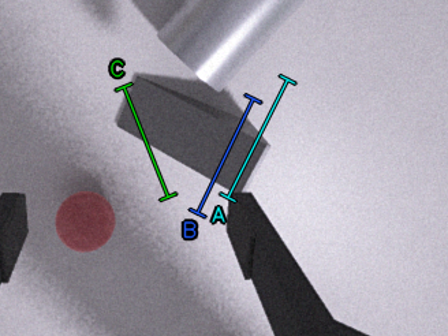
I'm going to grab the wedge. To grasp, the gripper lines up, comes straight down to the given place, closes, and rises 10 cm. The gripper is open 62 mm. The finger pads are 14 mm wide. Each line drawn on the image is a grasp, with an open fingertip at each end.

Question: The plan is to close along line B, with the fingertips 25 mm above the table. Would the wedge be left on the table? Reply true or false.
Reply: false
